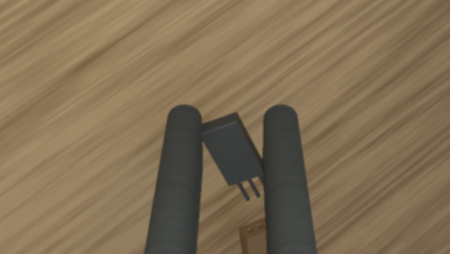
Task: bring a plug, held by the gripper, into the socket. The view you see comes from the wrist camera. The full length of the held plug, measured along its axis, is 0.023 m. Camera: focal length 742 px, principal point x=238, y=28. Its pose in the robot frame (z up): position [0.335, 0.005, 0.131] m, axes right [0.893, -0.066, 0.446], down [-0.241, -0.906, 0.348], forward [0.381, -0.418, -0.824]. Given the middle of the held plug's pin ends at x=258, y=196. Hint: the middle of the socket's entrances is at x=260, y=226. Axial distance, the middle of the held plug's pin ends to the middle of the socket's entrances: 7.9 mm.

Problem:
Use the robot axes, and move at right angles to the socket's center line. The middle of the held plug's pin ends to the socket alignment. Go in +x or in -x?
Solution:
-x
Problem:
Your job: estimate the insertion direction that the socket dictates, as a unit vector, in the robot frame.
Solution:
[0.05, -1.00, 0.00]
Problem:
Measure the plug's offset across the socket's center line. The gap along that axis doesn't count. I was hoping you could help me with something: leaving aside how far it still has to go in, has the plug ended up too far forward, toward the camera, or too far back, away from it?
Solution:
back
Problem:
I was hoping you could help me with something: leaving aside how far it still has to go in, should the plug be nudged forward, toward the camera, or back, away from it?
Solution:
forward
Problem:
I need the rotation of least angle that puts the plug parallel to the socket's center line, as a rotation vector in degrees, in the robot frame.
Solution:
[2, 0, -17]
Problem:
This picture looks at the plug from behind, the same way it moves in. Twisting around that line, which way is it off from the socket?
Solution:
Clockwise.
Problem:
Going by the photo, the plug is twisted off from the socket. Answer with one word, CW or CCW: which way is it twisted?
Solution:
CW
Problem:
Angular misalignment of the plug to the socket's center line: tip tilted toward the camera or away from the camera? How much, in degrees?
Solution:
away, 5 degrees
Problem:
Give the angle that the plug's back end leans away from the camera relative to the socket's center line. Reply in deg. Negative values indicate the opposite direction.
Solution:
-5
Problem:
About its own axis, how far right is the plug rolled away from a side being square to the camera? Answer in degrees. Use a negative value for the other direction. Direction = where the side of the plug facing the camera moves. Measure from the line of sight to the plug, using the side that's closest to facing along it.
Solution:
-18
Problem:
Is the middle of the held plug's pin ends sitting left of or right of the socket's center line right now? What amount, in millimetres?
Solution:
0 mm
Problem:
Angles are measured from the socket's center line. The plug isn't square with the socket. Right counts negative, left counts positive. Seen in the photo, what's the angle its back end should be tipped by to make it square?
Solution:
-16°
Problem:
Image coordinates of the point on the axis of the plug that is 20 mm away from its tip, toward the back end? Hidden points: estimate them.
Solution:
x=223, y=133
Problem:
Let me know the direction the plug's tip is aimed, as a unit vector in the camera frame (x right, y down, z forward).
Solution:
[0.38, 0.78, 0.50]
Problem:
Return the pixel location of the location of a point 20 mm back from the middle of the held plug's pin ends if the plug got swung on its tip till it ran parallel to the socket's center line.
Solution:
x=249, y=121
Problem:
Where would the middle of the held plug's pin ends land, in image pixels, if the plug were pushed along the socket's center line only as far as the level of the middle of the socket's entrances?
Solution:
x=262, y=223
